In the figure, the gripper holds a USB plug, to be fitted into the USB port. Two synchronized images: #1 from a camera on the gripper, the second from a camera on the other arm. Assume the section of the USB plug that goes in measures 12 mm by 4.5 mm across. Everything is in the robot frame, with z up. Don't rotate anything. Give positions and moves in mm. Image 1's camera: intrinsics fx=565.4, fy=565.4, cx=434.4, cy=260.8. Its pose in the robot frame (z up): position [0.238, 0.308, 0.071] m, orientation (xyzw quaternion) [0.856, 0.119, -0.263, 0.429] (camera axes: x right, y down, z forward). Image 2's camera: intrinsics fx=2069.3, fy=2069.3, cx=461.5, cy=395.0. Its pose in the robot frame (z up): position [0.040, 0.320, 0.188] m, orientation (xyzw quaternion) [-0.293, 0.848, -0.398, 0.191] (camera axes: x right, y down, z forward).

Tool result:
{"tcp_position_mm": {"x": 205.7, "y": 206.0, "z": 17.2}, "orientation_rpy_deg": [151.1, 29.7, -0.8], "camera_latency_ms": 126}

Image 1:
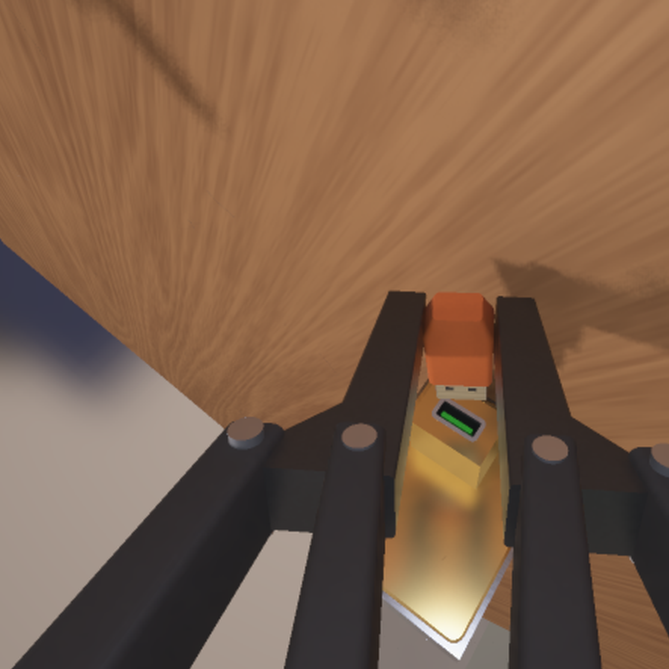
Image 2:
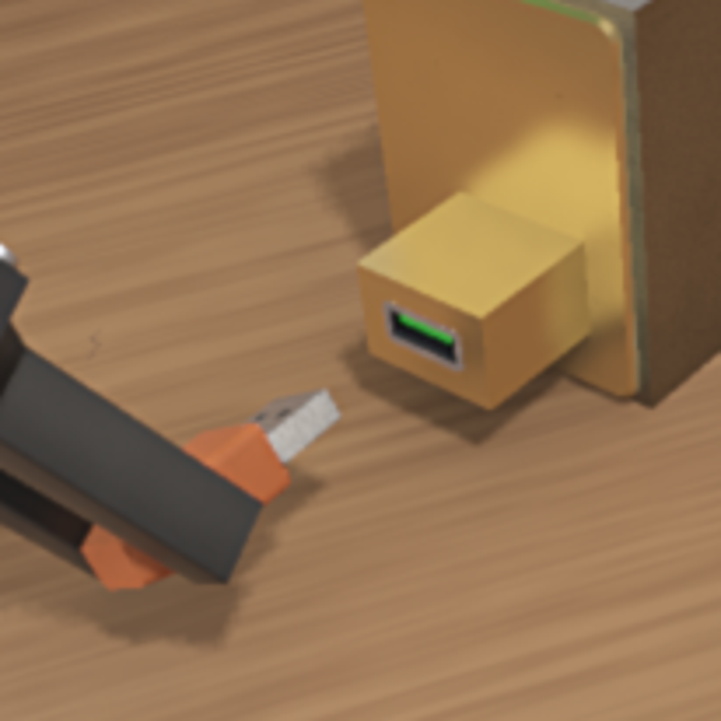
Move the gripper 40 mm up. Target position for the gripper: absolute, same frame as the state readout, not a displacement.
{"x": 205.7, "y": 206.0, "z": 57.2}
